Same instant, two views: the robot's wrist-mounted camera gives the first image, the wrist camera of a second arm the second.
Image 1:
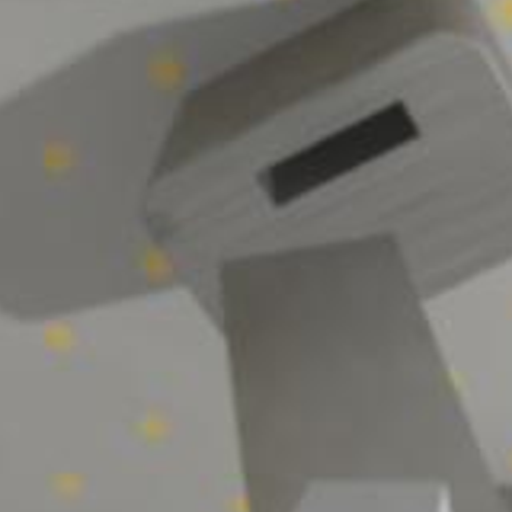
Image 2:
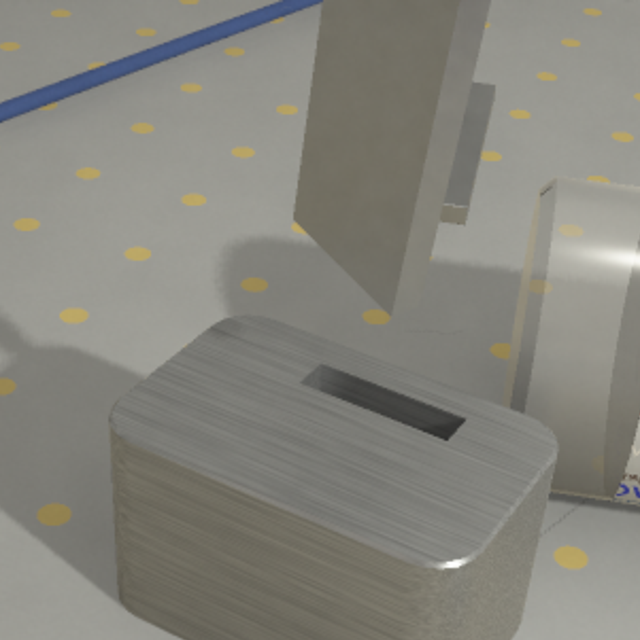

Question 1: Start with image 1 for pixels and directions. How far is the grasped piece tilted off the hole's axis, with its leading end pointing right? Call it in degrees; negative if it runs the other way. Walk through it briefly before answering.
Leading end at (308,261)
30 mm back along its center line: (349,423)
If it were straight, that would be at (296,422)
The difference has a component of 52.2 px right
At about 10.83 px/mm, that's 52.2 / 10.83 = 4.8 mm
Its tail end leans asin(4.8 / 30) = 9° that way, so its leading end points left
Answer: -9

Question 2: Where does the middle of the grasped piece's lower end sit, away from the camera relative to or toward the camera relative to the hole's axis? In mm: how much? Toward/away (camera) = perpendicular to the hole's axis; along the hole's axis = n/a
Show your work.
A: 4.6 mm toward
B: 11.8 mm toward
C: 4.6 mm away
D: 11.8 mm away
Image 1: leading end at (308,261), hole at (336,155)
Image 2: leading end at (354,263), hole at (382,400)
Let g be the gap along the axis, d the offset away from image 1's camera, and s the offset to the right in image 1
s ≈ -2.5 mm
In image 1 it looks 12.4 mm out along the axis: 0.41 g + 0.91 d + 0.02 s = 12.4
In image 2 it looks 16.3 mm out along the axis: 0.81 g - 0.3 d - 0.5 s = 16.3
Solving: g = 20.3 mm, d = 4.6 mm
Answer: C

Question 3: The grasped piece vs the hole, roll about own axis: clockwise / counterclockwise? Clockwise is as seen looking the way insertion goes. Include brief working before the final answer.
Across its leading end, its midline runs from (221,276) to (395,247)
Matched to the hole, that would run from (234,304) to (384,217)
So it's rolled about 23° clockwise
Answer: Clockwise

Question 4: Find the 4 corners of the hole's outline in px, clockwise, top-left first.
(253,174), (400,99), (421,135), (276,208)

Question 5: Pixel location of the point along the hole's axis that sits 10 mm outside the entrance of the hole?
(334,189)

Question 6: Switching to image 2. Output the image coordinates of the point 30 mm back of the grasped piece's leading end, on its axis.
(395,40)

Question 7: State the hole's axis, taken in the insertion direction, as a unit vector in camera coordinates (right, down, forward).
[-0.06, 0.76, 0.65]

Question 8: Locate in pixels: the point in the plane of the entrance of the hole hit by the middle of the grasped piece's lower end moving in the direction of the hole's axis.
(343,397)

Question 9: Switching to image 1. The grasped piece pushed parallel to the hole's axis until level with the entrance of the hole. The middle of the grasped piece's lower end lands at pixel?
(315,184)

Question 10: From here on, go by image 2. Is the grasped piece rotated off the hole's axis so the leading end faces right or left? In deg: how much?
Left, 5°

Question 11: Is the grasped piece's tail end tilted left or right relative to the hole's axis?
Right
